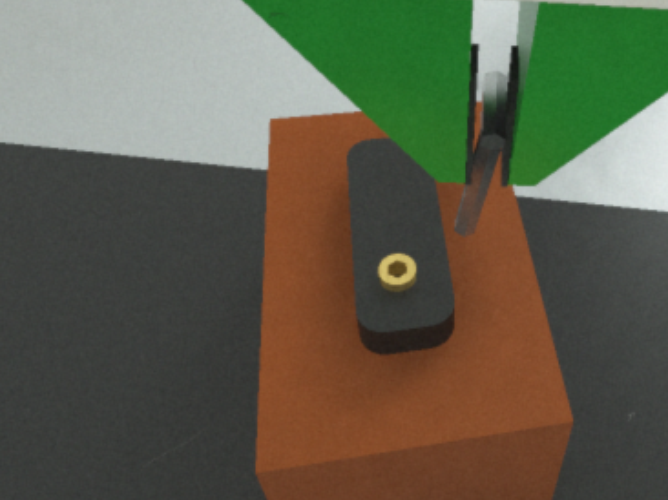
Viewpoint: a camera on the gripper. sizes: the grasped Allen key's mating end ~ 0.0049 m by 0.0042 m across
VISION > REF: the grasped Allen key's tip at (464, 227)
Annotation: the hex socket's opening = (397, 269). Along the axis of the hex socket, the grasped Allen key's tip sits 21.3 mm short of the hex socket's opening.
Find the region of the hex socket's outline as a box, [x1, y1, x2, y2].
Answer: [387, 260, 407, 277]
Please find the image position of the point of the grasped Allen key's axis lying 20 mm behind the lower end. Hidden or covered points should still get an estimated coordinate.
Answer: (479, 177)
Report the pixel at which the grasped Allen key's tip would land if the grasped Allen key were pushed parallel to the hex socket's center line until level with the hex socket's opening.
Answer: (462, 284)
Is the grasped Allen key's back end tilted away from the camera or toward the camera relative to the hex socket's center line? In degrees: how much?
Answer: 9 deg toward
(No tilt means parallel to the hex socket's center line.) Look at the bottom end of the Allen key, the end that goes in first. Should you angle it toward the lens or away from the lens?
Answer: toward
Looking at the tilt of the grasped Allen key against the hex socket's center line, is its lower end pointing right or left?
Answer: Left
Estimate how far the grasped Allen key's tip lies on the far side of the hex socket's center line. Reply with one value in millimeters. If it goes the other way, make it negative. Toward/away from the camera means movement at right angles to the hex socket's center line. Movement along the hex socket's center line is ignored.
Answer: -5.0
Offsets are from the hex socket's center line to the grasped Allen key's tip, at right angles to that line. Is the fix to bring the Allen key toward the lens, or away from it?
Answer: Away from the lens, 5.0 mm.
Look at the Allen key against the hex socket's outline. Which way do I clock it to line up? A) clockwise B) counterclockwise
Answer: B
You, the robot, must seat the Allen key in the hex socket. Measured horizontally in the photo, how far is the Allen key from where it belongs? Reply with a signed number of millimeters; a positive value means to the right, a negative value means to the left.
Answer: +15.2 mm
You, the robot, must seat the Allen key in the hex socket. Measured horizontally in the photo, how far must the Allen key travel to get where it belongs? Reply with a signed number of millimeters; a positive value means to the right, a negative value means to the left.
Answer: -15.2 mm
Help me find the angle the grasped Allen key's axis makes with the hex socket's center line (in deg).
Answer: 11
